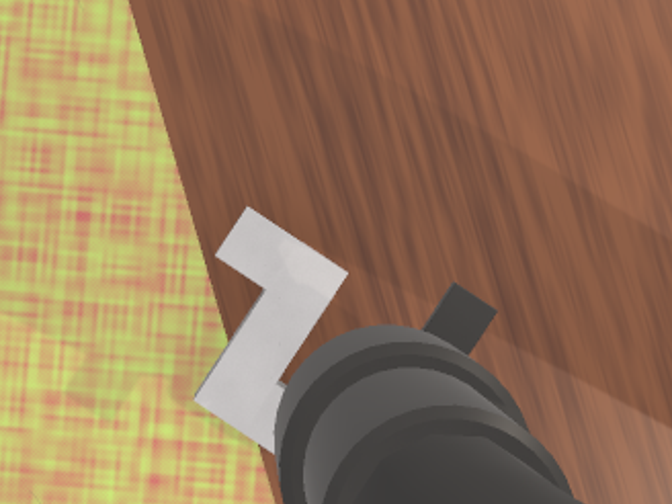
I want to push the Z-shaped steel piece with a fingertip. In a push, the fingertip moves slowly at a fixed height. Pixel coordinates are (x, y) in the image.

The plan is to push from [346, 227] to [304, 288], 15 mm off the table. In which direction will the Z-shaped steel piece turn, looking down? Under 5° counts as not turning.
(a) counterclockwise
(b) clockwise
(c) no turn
c
